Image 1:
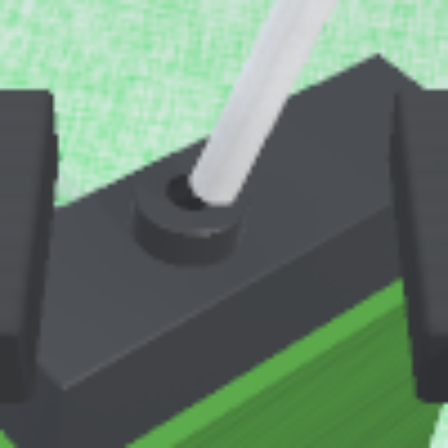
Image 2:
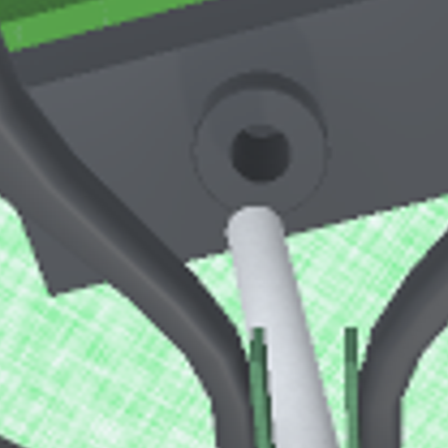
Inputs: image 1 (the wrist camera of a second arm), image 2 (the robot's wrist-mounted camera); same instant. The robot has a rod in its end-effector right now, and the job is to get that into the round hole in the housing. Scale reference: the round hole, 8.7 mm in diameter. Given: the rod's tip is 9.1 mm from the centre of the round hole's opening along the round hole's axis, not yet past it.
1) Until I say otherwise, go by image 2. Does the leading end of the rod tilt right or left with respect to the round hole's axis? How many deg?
left, 8°
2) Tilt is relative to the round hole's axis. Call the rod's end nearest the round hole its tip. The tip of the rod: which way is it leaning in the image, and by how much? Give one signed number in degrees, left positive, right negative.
8°
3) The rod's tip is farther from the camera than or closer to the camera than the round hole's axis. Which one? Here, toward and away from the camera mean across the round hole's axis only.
farther
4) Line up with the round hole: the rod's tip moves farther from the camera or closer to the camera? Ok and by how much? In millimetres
closer, 8 mm
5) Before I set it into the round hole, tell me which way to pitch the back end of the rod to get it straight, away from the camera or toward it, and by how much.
Toward the camera by 11°
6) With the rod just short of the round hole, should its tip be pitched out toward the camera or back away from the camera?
Back away from the camera
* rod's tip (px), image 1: (214, 185)
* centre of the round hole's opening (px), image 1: (191, 192)
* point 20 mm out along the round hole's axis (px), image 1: (204, 100)
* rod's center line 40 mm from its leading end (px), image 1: (301, 10)
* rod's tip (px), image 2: (254, 230)
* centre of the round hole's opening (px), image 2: (260, 153)
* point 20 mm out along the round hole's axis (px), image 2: (259, 201)
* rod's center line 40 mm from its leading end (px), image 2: (294, 403)
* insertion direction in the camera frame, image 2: [-0.07, -0.46, 0.88]
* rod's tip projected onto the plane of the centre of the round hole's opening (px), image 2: (255, 208)
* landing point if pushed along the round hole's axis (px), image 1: (207, 226)
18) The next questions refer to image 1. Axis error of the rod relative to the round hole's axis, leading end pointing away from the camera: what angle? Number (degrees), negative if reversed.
5
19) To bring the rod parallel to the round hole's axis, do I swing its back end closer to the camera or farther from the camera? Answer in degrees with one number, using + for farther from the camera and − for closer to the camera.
5
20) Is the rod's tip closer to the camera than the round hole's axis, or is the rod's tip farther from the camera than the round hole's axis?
closer
